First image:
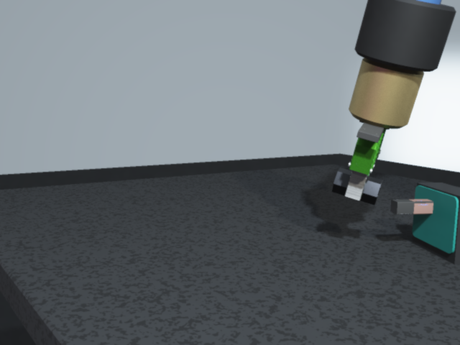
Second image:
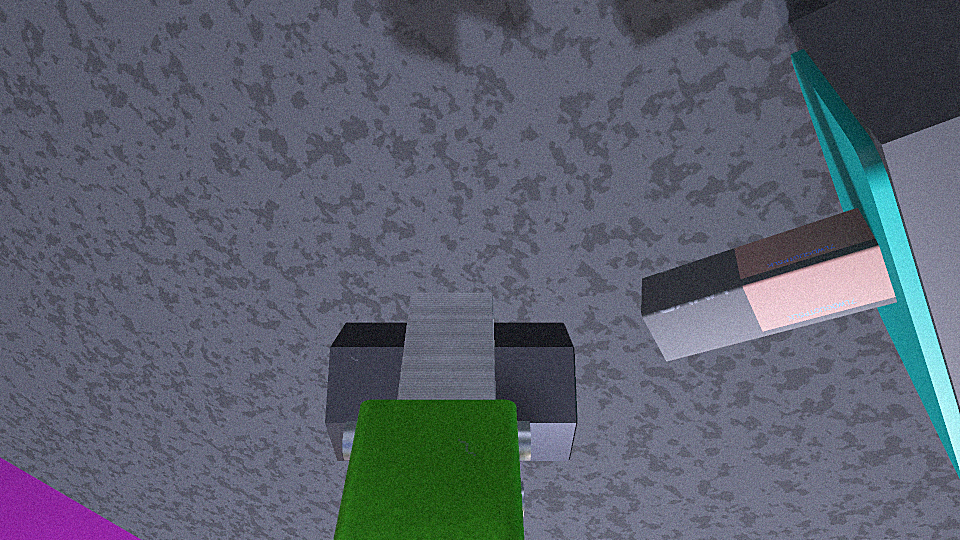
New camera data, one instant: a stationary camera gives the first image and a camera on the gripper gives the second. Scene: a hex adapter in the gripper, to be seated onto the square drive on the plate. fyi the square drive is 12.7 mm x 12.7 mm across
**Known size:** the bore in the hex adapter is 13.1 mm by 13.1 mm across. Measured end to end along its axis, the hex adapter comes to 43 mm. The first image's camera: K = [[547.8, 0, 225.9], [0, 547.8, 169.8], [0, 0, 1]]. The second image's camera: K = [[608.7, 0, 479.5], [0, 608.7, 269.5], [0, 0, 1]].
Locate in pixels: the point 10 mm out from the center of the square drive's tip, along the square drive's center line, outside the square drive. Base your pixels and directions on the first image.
x=384, y=207
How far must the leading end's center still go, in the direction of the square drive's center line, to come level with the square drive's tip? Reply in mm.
17.2 mm
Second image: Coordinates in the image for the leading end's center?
x=567, y=389
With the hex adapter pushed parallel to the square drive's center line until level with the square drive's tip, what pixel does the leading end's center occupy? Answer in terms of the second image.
x=653, y=367
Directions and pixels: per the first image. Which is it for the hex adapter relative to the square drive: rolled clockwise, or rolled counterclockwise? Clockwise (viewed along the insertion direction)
Clockwise
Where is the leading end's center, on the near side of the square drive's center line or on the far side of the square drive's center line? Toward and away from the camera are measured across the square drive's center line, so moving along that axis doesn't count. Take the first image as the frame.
Near side
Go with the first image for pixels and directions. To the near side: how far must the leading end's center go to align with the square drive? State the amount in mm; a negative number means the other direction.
-2.7
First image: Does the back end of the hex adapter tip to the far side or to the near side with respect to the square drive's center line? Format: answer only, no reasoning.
Far side
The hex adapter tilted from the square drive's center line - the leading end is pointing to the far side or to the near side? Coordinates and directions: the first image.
Near side
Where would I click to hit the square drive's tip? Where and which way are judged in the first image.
x=393, y=207
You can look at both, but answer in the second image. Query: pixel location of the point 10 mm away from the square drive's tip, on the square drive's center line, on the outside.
x=607, y=332
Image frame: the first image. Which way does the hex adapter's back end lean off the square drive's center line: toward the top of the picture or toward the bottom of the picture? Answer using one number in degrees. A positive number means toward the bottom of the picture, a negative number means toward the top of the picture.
-19
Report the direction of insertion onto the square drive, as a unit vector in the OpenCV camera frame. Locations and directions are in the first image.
[0.98, -0.01, 0.21]
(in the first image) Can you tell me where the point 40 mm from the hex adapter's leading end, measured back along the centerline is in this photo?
x=339, y=180
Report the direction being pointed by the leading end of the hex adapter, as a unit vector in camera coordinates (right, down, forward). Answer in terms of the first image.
[0.91, 0.30, -0.28]
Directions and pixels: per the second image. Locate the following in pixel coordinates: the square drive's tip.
x=654, y=319
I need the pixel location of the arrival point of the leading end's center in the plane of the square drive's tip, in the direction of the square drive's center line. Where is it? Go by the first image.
x=394, y=192
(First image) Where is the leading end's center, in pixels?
x=378, y=192
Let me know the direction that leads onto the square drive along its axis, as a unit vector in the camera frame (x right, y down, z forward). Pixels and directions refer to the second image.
[0.83, -0.32, -0.46]
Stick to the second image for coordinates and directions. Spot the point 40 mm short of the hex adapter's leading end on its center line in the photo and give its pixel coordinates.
x=358, y=389
